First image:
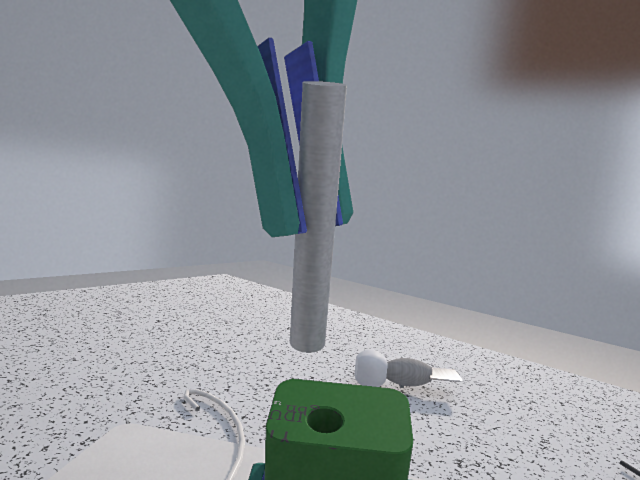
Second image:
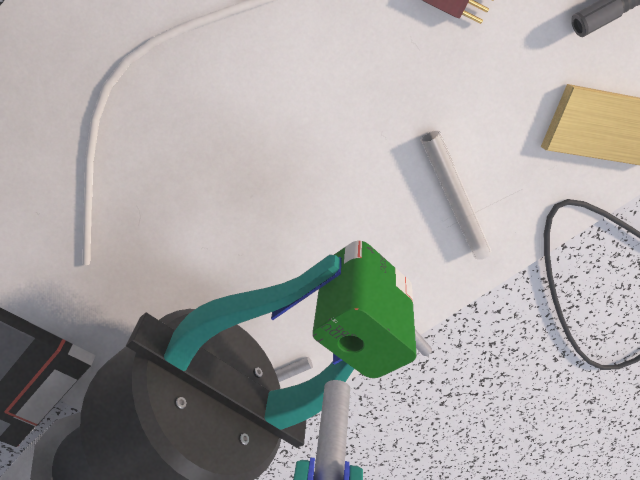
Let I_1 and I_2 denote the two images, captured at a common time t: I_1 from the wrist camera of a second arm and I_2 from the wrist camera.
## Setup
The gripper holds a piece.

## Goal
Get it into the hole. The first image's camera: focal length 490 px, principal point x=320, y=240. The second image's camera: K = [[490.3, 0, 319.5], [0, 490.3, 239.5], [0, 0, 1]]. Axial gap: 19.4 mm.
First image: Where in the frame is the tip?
x=307, y=342
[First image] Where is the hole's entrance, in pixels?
x=324, y=419
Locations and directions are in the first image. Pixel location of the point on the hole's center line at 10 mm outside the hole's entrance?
x=327, y=382
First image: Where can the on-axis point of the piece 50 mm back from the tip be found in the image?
x=323, y=103
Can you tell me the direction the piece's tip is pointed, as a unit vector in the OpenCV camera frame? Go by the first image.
[-0.07, 0.92, 0.38]
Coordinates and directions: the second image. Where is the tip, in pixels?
x=337, y=387
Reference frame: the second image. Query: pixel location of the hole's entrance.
x=351, y=344
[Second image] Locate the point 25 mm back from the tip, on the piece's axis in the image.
x=329, y=472
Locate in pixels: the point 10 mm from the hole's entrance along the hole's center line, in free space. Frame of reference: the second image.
x=349, y=369
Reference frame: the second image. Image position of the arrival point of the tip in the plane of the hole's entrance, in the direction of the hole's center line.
x=341, y=336
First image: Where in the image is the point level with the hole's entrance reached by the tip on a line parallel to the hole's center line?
x=303, y=415
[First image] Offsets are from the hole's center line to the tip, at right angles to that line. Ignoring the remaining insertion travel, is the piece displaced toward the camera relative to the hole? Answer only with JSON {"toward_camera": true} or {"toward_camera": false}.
{"toward_camera": false}
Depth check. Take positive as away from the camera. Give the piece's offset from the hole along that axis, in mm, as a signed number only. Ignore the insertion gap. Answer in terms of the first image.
+0.7
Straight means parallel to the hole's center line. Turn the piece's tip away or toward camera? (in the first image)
toward
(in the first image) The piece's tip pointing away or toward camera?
away
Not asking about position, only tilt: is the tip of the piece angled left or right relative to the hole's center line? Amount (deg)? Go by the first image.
Left, 1°
